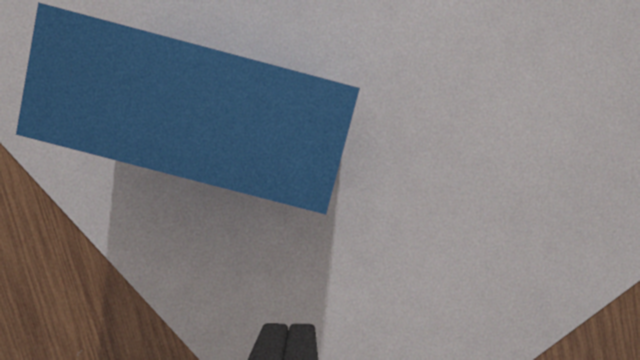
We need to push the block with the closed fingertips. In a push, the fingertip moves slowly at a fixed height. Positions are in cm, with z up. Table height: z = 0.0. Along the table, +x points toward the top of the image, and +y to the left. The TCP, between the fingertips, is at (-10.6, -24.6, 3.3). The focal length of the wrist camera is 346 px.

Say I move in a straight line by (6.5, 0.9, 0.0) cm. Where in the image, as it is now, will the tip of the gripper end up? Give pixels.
(257, 150)

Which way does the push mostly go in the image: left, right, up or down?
up

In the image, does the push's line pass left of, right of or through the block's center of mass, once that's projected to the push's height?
Right of it

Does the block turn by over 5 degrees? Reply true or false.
true

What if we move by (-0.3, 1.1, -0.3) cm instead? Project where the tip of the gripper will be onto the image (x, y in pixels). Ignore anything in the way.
(256, 352)

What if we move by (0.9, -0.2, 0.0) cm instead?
(295, 323)

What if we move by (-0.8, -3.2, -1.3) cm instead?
(380, 349)

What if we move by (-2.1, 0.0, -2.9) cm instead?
(295, 355)
